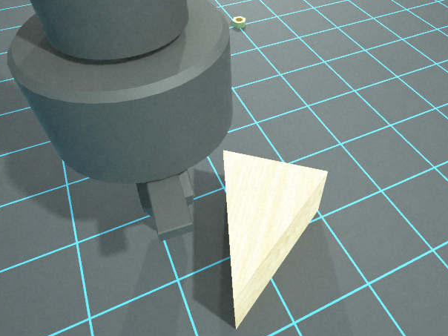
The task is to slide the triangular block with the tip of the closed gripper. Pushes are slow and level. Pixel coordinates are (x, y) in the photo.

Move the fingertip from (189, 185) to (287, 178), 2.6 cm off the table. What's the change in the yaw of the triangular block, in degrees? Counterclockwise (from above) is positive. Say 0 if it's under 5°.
-57
